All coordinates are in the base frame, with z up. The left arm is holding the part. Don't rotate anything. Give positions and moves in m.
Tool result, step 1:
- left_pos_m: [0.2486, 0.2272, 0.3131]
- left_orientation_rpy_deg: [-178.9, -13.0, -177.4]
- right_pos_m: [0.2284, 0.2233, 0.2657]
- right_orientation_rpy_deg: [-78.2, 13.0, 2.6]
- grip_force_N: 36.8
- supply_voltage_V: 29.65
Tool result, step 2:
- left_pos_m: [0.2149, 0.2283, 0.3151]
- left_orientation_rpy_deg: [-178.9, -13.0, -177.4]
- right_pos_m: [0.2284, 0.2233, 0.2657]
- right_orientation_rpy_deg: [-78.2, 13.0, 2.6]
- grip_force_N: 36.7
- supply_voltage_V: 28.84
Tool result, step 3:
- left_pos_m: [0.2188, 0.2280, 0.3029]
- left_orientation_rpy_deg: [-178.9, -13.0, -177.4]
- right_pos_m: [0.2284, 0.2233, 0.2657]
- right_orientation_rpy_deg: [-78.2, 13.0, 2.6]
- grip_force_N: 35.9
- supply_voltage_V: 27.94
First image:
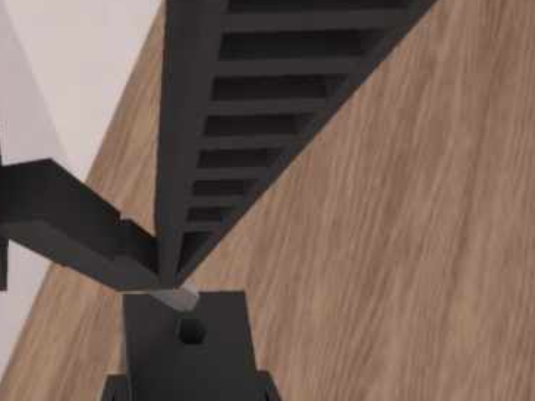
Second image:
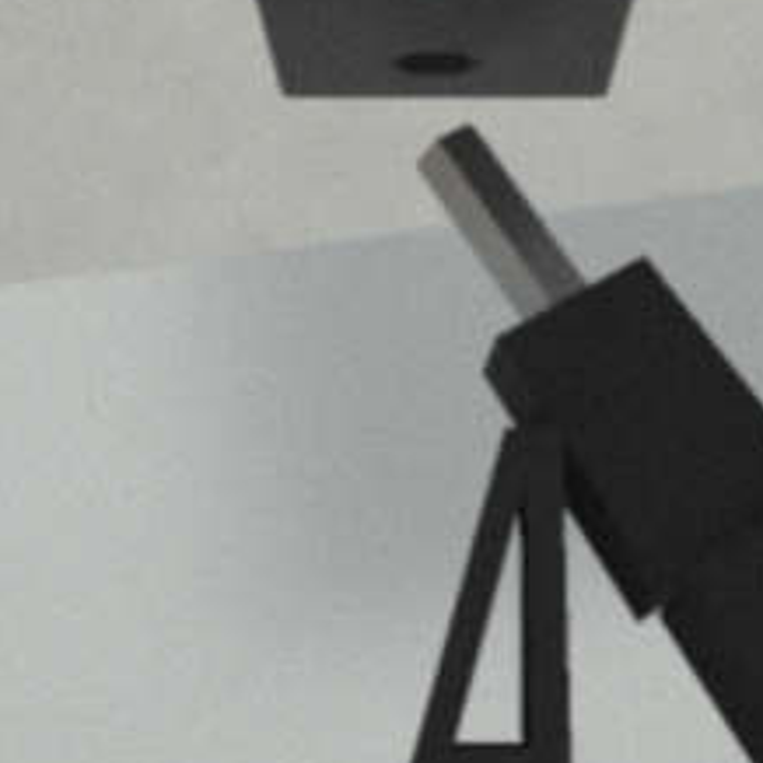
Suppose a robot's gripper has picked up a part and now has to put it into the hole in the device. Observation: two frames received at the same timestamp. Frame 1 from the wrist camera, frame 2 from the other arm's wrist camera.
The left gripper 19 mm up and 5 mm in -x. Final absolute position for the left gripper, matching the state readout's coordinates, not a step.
[0.2138, 0.2280, 0.3219]
